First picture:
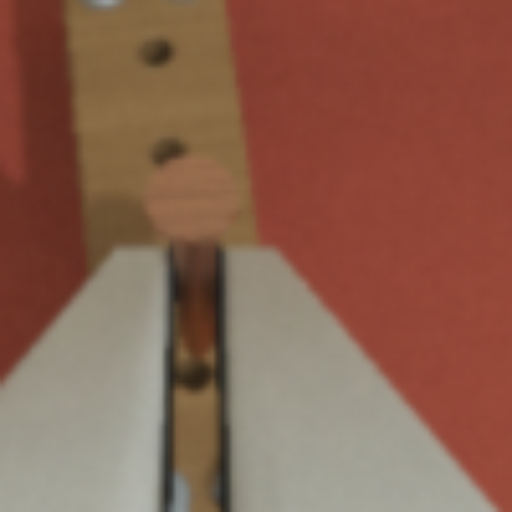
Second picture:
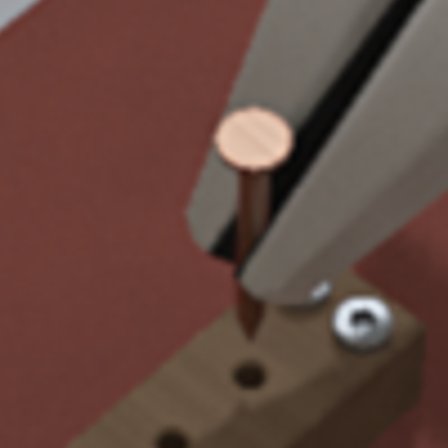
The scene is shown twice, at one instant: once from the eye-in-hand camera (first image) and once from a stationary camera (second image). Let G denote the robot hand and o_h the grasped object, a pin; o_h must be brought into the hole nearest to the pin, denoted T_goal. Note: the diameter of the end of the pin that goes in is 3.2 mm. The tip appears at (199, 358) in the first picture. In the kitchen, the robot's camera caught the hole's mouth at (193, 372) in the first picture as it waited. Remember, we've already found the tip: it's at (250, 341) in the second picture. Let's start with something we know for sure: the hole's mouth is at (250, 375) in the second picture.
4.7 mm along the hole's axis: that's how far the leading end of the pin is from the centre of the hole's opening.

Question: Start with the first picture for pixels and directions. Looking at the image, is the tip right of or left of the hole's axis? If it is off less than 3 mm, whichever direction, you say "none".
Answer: none
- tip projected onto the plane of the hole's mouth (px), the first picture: (199, 376)
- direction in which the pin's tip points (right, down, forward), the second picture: [0.02, 0.43, 0.90]
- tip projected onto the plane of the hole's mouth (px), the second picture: (249, 370)
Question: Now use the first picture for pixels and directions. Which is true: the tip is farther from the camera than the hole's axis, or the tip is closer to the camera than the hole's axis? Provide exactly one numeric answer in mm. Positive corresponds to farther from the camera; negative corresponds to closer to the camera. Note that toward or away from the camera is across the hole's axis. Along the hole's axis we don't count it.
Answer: -0.4
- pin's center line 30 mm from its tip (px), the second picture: (253, 152)
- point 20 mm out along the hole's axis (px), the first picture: (193, 289)
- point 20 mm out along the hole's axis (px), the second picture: (252, 249)
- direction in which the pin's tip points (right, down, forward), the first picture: [0.02, 0.41, 0.91]
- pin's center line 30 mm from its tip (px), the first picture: (192, 210)
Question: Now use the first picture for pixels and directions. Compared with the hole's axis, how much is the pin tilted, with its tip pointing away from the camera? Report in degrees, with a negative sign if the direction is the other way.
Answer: -1
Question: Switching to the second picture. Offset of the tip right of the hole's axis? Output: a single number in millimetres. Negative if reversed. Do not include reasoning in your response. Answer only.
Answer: -0.1
